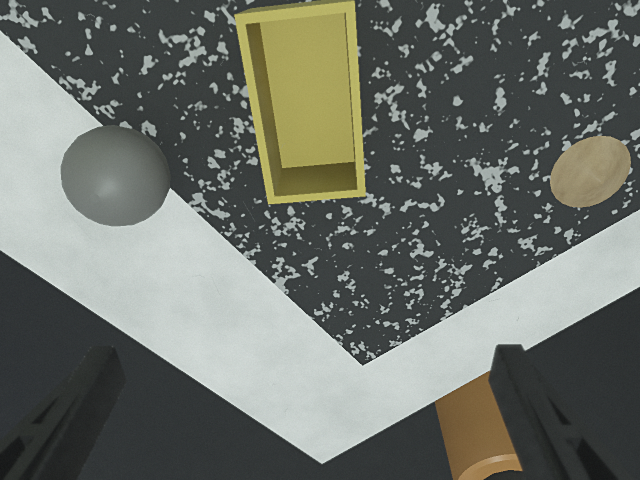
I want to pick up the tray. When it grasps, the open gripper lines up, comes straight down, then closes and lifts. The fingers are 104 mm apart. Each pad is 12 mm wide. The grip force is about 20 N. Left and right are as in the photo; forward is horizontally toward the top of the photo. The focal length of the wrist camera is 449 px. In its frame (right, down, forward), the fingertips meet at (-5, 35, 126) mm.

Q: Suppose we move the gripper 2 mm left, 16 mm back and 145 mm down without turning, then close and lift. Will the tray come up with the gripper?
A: No

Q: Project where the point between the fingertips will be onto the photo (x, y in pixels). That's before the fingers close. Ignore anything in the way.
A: (315, 197)

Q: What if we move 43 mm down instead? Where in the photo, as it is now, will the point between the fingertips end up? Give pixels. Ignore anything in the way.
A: (310, 275)

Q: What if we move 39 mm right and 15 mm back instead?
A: (437, 401)
